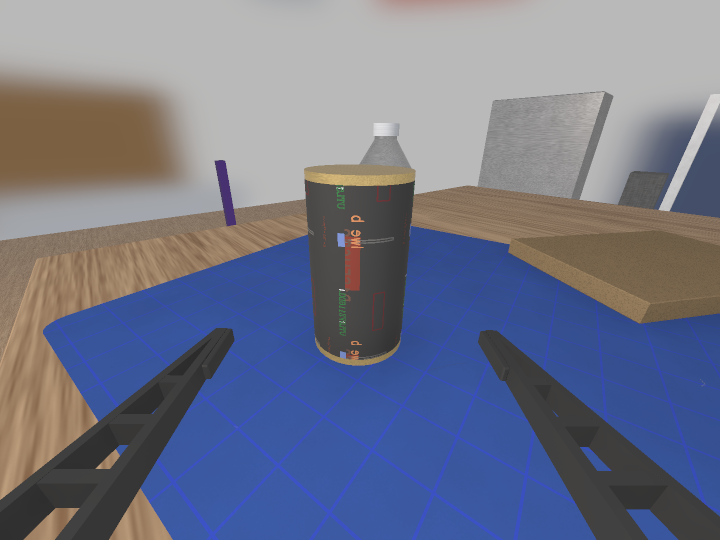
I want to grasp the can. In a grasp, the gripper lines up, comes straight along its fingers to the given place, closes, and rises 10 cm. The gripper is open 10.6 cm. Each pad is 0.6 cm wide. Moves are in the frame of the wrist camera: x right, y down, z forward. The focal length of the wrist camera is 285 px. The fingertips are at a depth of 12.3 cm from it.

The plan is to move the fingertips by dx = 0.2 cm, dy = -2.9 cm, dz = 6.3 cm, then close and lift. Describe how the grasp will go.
It's held firmly, and lifts cleanly.
